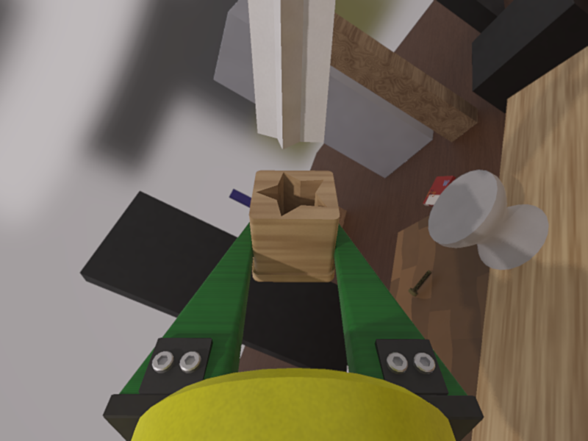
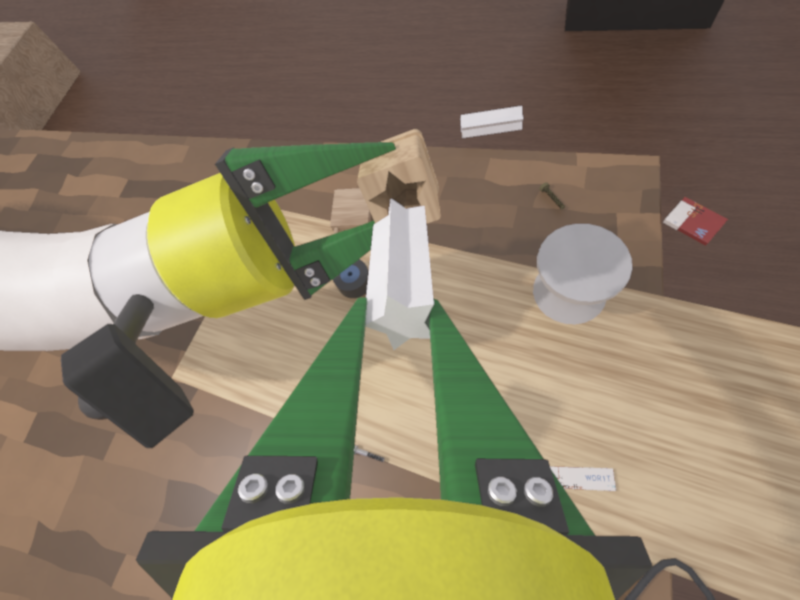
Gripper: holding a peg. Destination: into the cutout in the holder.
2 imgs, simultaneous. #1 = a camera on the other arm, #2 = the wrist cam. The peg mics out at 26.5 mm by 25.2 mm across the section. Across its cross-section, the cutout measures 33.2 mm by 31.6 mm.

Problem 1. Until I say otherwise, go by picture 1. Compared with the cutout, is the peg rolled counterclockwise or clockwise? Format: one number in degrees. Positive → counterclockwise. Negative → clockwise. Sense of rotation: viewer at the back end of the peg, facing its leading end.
2
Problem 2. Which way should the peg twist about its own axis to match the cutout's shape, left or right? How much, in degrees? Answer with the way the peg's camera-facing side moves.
left, 2°
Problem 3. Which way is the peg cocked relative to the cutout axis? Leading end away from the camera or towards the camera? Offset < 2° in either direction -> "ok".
ok
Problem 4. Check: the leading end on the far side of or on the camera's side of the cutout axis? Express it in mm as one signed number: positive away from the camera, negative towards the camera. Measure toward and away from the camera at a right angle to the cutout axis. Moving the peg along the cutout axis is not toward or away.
1.4
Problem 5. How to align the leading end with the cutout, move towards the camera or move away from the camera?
towards
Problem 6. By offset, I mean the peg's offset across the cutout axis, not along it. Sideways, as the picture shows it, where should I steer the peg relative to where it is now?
Further right
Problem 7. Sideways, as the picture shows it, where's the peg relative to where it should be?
Too far left
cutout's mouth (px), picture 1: (294, 192)
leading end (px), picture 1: (293, 132)
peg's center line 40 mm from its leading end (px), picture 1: (294, 12)
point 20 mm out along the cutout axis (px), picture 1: (294, 153)
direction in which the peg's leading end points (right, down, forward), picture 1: [-0.01, 0.74, 0.67]
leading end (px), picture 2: (402, 222)
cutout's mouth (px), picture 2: (400, 199)
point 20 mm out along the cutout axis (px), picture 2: (399, 217)
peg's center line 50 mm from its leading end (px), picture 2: (402, 284)
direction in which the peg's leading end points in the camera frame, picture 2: [0.00, -0.63, 0.78]
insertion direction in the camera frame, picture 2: [0.00, -0.63, 0.78]
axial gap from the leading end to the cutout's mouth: 28.3 mm
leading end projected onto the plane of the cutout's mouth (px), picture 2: (402, 197)
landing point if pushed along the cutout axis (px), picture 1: (292, 190)
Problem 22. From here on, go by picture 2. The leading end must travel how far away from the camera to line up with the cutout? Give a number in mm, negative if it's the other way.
1.3
